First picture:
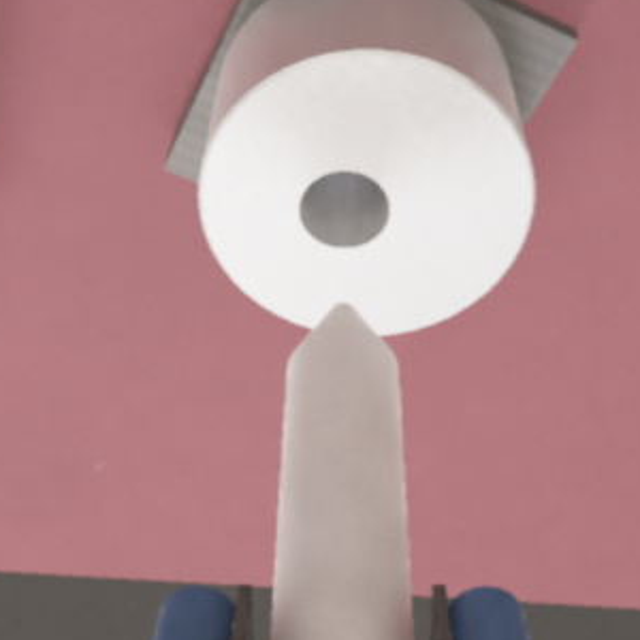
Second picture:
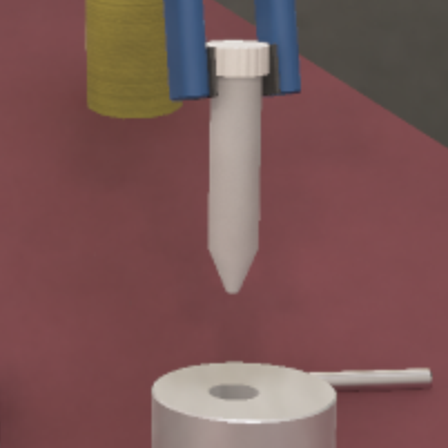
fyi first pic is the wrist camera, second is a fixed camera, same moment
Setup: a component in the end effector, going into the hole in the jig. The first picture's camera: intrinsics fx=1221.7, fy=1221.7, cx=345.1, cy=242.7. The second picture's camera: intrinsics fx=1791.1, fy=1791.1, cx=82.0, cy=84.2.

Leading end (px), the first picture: (343, 312)
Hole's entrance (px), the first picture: (344, 210)
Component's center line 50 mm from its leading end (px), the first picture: (342, 517)
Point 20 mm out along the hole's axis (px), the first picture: (344, 265)
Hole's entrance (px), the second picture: (233, 392)
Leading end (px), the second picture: (232, 291)
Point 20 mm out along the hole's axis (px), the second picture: (234, 340)
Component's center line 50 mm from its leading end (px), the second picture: (234, 160)
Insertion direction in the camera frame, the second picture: [0.00, 0.99, 0.15]
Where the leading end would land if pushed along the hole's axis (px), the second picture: (230, 390)
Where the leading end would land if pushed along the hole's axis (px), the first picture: (343, 200)
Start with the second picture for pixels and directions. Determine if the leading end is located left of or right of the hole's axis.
Left
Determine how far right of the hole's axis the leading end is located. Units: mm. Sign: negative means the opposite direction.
-1.2
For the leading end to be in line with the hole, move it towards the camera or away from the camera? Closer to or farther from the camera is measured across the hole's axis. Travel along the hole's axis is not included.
Towards
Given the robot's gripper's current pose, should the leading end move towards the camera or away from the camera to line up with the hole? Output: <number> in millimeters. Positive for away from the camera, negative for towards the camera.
-2.3
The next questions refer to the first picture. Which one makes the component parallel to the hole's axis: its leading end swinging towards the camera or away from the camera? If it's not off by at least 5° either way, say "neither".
neither
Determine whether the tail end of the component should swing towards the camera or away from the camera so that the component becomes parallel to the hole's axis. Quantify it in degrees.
0°
